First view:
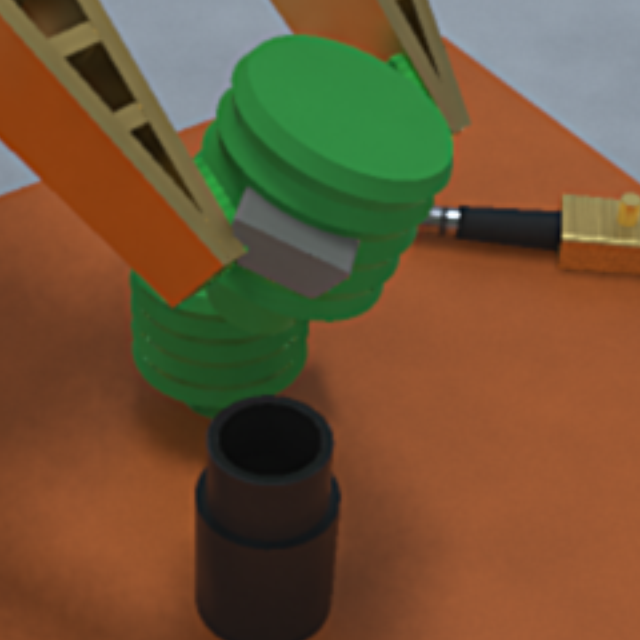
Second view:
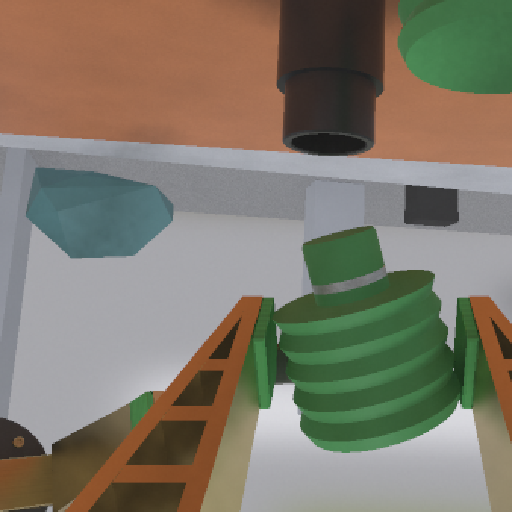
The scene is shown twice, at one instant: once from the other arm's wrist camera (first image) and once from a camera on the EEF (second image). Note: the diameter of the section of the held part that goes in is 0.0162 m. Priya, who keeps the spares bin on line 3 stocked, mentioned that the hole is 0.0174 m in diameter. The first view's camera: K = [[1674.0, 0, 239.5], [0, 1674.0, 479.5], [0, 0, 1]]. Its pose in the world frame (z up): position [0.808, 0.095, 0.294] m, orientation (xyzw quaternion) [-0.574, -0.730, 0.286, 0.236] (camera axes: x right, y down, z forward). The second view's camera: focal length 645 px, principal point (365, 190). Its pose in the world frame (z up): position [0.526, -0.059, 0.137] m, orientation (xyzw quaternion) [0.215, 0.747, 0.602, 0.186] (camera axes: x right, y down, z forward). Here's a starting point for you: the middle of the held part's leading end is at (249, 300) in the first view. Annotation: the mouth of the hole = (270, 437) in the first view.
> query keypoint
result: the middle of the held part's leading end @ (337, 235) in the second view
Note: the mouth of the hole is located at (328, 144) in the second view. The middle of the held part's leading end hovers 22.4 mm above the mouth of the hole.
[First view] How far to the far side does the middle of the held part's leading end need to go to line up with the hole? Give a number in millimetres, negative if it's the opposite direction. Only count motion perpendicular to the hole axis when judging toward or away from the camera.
-8.6

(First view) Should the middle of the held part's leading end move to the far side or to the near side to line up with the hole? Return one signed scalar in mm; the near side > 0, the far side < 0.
+8.6

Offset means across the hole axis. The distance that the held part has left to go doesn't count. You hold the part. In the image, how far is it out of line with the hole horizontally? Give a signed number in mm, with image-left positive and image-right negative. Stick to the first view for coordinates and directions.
+4.2 mm

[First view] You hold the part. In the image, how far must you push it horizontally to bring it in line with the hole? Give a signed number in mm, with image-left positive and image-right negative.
-4.2 mm

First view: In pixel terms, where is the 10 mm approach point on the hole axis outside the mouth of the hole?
(272, 394)

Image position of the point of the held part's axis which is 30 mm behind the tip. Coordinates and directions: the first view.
(325, 156)

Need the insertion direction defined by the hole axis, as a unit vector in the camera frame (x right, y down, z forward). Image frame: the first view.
[-0.02, 0.69, 0.73]

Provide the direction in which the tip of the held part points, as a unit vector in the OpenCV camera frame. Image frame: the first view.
[-0.37, 0.65, 0.67]

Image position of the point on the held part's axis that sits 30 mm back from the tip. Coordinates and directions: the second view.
(372, 370)

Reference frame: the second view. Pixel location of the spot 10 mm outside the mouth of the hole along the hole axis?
(327, 186)

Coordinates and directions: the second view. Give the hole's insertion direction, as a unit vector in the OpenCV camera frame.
[0.02, -0.98, 0.21]

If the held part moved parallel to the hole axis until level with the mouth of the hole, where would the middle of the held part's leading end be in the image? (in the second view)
(340, 133)

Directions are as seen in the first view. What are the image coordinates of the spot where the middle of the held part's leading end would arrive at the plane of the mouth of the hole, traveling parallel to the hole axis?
(246, 401)

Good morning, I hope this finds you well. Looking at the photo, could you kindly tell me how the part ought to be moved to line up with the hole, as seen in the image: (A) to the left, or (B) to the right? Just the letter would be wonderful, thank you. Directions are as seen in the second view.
A
